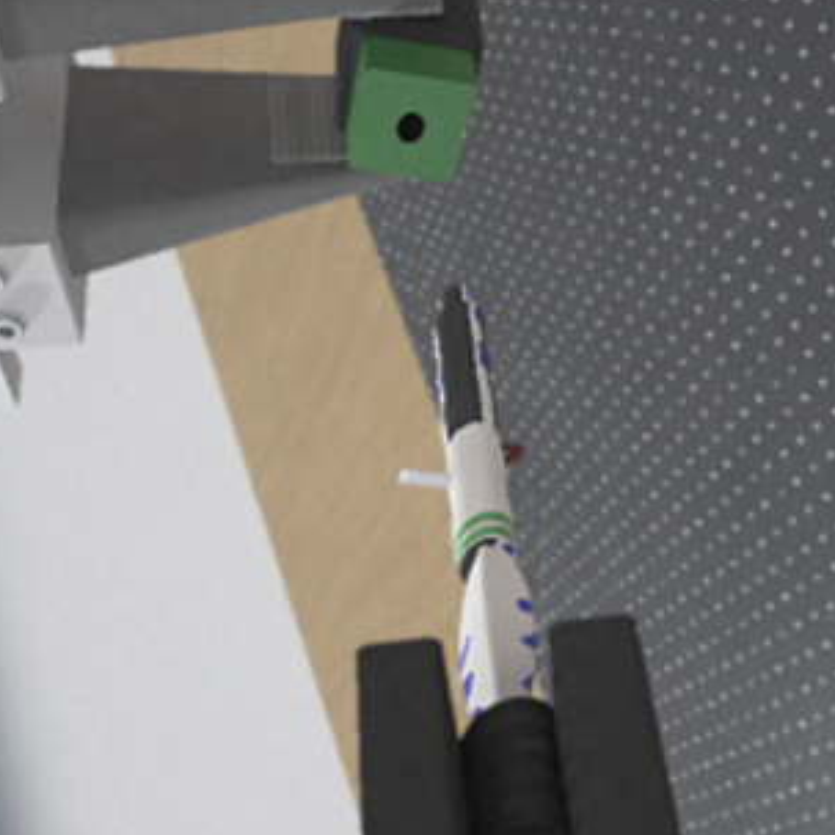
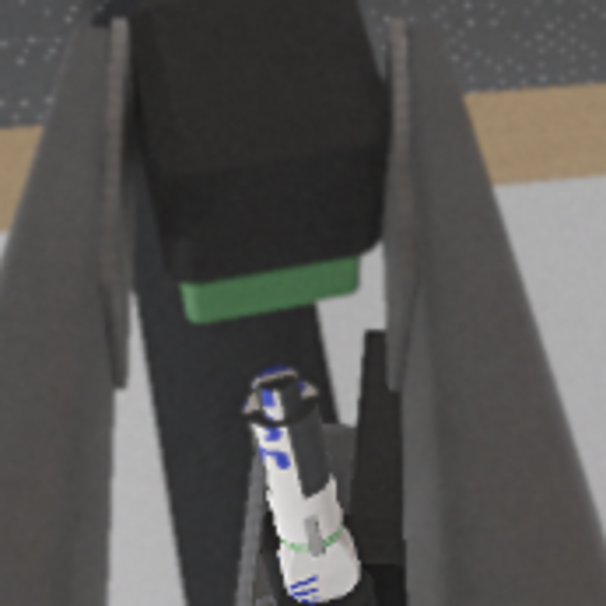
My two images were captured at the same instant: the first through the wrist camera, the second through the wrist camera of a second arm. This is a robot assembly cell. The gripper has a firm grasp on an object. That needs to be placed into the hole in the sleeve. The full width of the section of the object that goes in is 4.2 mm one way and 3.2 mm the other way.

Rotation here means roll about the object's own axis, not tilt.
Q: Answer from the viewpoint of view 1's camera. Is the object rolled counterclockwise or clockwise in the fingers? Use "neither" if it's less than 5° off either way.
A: clockwise
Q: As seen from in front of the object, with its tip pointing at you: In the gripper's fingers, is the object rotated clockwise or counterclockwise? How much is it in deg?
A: 19° counterclockwise
